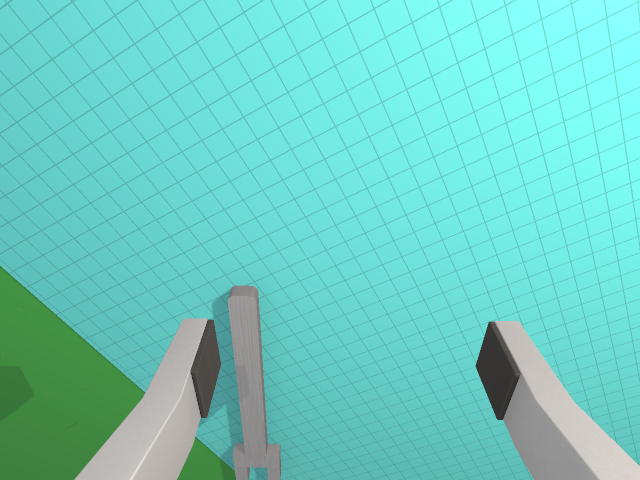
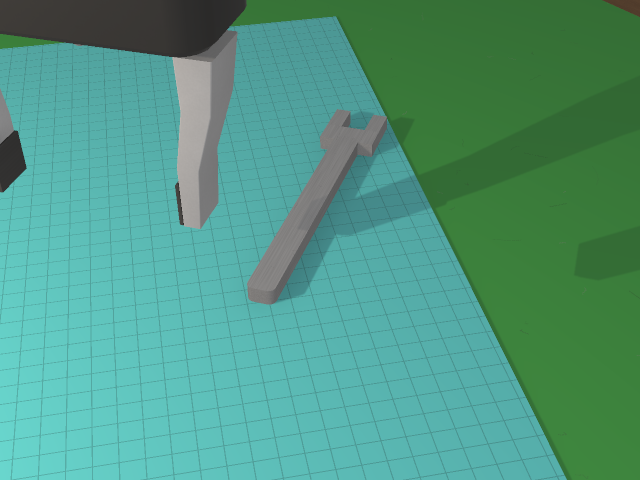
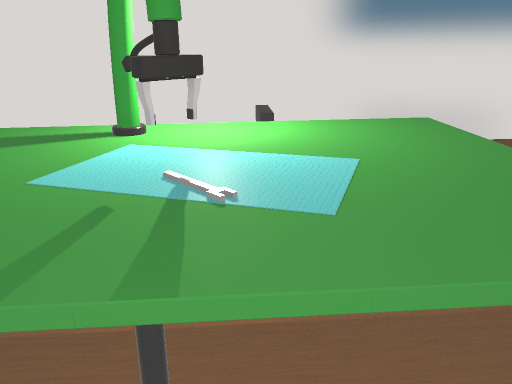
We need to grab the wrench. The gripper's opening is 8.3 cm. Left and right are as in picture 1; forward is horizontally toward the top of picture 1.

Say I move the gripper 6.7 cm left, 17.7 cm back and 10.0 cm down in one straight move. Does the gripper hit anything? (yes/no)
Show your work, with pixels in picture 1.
Path of the gripper's tip: [349, 343] to [243, 413]
Height above the table: 8.8 cm to -1.3 cm
After 18.7 cm, a finger hits the table at [185, 400].
Answer: yes
